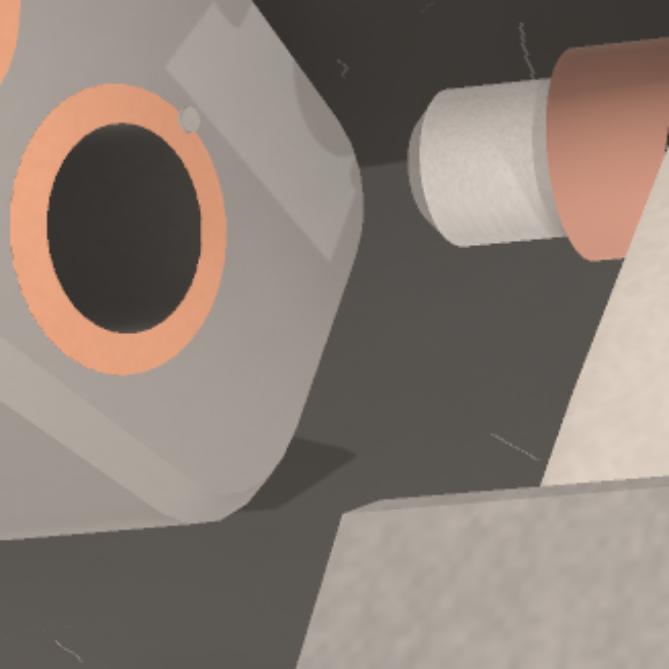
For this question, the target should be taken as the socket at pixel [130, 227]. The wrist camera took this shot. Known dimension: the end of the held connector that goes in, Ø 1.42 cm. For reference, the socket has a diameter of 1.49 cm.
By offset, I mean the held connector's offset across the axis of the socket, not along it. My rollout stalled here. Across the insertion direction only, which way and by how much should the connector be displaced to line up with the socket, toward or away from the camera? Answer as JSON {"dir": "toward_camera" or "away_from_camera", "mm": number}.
{"dir": "toward_camera", "mm": 22.8}

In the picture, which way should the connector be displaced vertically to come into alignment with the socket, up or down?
Down

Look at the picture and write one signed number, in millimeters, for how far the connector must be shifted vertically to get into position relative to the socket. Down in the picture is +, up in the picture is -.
+2.0 mm

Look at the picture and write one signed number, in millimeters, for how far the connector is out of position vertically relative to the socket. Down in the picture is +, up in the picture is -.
-2.0 mm
